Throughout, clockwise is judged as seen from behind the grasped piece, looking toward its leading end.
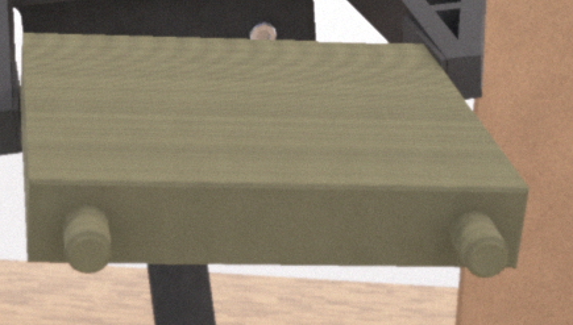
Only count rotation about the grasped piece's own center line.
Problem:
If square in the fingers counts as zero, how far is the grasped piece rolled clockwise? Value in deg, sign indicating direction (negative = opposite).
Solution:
-8
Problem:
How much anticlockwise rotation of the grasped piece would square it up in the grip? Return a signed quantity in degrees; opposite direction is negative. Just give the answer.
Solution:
-8
